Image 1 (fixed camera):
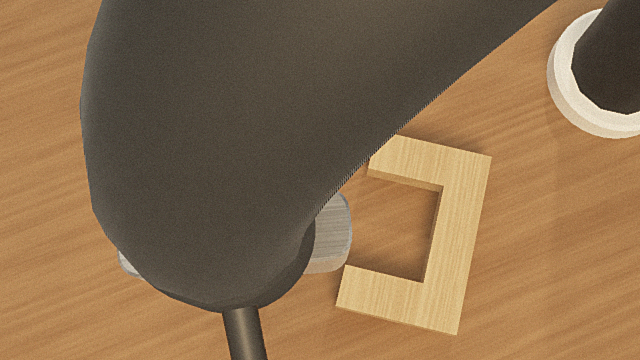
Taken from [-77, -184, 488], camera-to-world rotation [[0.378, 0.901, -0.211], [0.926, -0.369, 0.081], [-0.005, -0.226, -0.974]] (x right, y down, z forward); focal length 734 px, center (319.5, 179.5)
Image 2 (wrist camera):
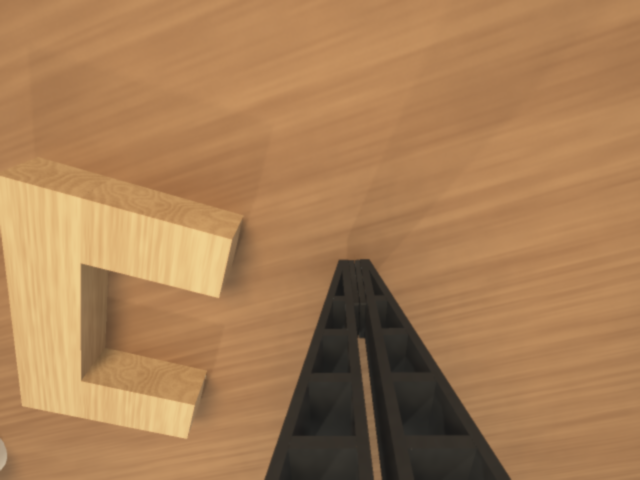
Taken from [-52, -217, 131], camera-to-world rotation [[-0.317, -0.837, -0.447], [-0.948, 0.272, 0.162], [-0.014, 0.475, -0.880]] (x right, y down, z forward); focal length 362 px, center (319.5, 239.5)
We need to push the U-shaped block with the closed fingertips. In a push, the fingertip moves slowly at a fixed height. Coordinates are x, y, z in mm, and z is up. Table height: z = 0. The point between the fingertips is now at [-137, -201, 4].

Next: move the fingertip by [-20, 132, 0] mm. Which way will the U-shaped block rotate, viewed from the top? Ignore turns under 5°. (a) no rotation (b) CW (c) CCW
b
